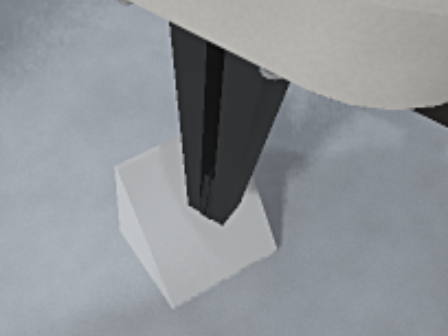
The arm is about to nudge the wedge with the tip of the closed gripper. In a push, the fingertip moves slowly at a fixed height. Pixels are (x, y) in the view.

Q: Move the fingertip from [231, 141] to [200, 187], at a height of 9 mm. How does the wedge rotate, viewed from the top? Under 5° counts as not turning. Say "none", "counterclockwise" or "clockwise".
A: none
